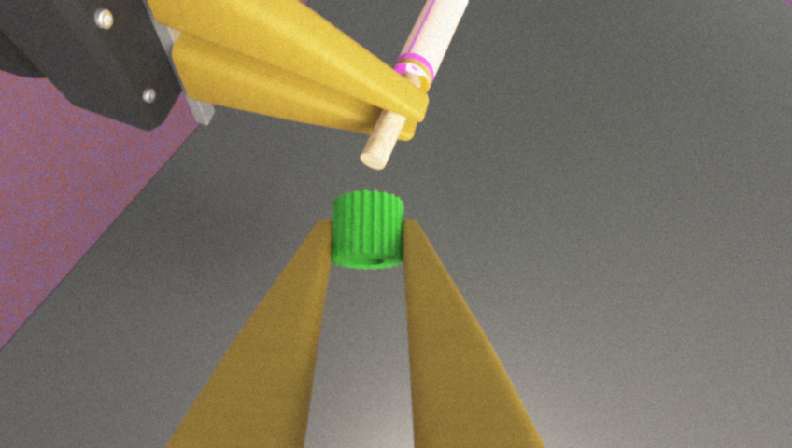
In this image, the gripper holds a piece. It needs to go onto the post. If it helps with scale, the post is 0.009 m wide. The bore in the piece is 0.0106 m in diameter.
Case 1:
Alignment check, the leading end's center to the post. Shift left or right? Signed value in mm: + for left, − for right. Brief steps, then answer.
Leading end at (368, 204), post at (372, 161)
Gap along the axis ≈ 15.9 mm
Pushed straight on, it lands at (385, 165)
Its miss has a component of 13.8 px right
Scale that way ≈ 2.87 px/mm
Offset = 13.8 / 2.87 = 4.8 mm
=> 4.8
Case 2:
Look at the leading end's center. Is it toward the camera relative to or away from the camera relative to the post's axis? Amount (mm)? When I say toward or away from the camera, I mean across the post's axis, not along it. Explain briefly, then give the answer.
Leading end at (368, 204), post at (372, 161)
Gap along the axis ≈ 15.9 mm
Pushed straight on, it lands at (385, 165)
Its miss has a component of 2.2 px toward the camera
Scale that way ≈ 1.35 px/mm
Offset = 2.2 / 1.35 = 1.6 mm
=> 1.6 mm toward
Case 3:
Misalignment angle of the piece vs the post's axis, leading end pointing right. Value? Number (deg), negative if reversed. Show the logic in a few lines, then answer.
Leading end at (368, 204)
10 mm back along its center line: (367, 232)
If it were straight, that would be at (356, 230)
The difference has a component of 11.4 px right
At about 3.08 px/mm, that's 11.4 / 3.08 = 3.7 mm
Its rear end leans asin(3.7 / 10) = 22° that way, so its leading end points left
=> -22
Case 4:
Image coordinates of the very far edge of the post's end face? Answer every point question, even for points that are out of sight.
(370, 167)
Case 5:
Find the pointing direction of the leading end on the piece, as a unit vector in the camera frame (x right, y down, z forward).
[-0.01, -0.95, 0.31]
